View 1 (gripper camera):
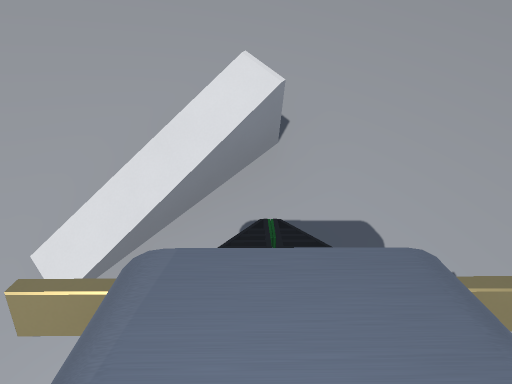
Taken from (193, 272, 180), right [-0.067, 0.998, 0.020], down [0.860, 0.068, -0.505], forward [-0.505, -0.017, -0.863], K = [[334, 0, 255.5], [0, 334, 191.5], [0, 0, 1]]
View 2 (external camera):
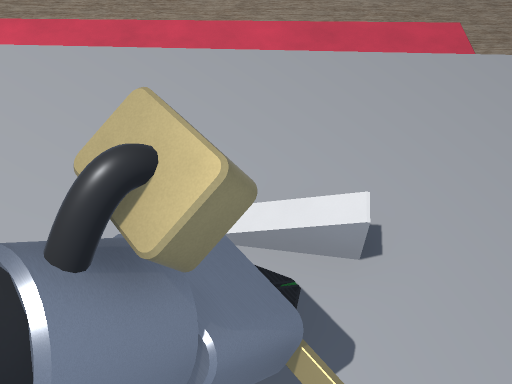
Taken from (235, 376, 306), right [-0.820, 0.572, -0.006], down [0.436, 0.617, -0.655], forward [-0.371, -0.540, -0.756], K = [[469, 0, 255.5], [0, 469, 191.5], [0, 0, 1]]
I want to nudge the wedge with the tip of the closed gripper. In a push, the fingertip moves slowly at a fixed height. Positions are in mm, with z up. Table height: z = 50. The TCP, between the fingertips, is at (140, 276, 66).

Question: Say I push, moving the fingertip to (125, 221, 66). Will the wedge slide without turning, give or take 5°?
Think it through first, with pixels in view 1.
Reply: The push goes from (270, 224) to (134, 181).
In view 1, it goes mostly left.
The center of mass is at (194, 156).
The push's line passes below the center of mass.
Pushing left, below the center of mass, turns it clockwise.
Answer: No
